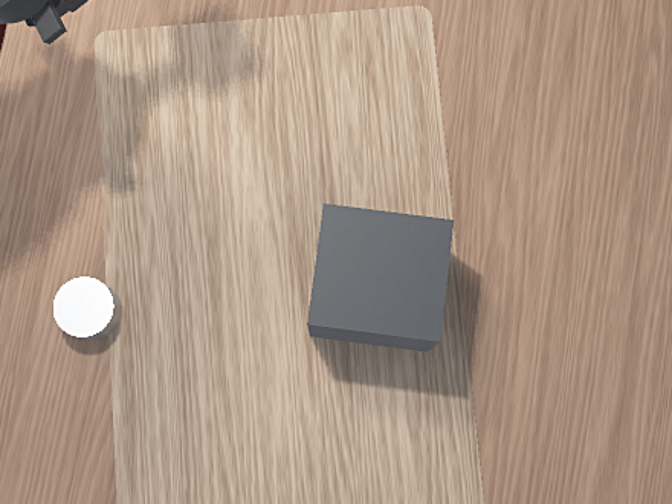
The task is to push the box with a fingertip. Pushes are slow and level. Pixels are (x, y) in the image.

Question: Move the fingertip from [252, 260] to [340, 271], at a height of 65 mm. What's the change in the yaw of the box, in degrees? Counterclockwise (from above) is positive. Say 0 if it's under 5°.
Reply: 0
